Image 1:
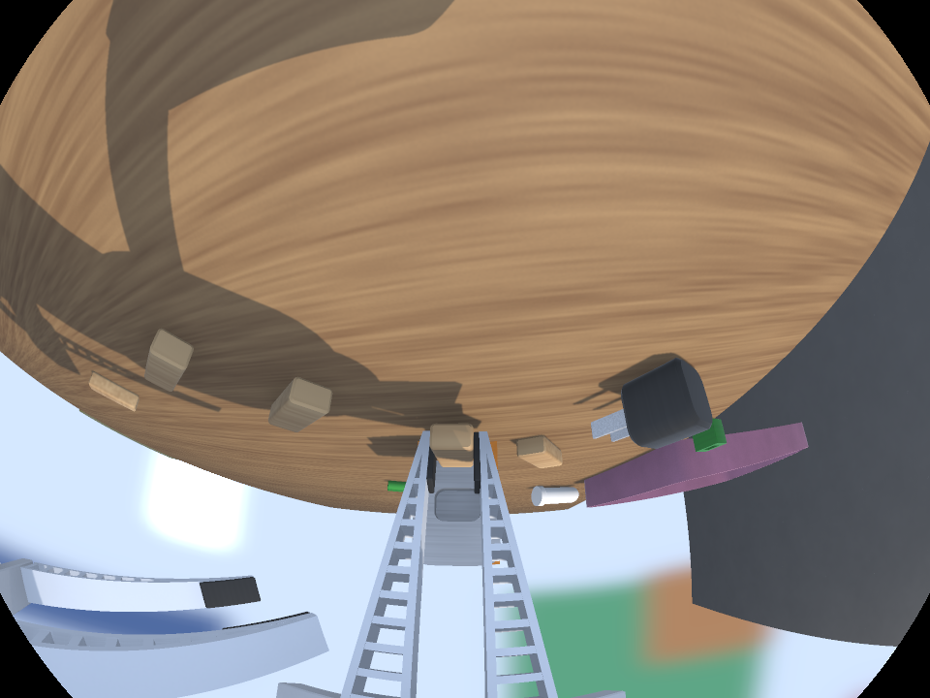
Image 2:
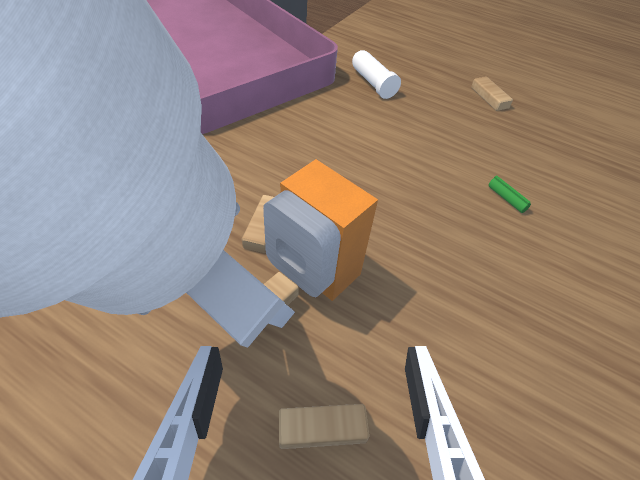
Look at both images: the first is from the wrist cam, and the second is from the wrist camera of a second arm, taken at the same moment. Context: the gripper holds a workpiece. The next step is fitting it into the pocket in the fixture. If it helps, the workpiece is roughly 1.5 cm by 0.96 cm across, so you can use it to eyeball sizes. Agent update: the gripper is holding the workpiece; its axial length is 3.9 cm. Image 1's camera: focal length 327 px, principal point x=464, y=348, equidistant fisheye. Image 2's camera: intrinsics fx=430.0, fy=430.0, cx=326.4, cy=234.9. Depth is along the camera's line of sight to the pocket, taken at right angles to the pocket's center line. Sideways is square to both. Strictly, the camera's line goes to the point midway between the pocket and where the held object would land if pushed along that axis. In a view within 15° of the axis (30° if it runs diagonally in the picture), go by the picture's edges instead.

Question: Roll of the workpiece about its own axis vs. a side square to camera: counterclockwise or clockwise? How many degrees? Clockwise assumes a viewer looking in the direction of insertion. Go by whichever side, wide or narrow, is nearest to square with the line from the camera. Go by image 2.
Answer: Counterclockwise, 25°
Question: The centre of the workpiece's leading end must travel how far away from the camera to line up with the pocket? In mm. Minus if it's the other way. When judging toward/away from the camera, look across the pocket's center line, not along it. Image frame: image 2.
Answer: -19.3
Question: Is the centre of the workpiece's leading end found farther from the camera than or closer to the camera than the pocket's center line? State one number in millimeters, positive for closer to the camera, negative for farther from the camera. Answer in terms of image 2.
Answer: -19.3
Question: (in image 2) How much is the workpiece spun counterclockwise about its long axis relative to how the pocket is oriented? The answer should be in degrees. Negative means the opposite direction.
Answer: 0
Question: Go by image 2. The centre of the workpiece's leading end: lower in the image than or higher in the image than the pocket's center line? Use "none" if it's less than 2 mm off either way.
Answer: Lower
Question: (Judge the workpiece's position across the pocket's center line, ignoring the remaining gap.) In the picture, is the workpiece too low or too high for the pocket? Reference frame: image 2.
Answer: It's too low in the picture.
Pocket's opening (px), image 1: x=457, y=504
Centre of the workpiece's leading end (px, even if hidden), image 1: x=456, y=457
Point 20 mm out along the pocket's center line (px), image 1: x=456, y=500
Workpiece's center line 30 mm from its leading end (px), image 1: x=452, y=441
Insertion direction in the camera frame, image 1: [0.00, 0.53, 0.85]
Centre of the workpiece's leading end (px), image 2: x=289, y=283
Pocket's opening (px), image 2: x=290, y=256
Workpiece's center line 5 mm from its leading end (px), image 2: x=282, y=288
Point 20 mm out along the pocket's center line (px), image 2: x=260, y=280
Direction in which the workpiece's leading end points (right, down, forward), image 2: [0.64, -0.54, 0.55]
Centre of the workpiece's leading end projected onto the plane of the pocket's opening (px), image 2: x=290, y=281
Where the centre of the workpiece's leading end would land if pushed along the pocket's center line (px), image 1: x=456, y=458
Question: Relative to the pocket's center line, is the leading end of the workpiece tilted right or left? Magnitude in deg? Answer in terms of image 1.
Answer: Right, 1°
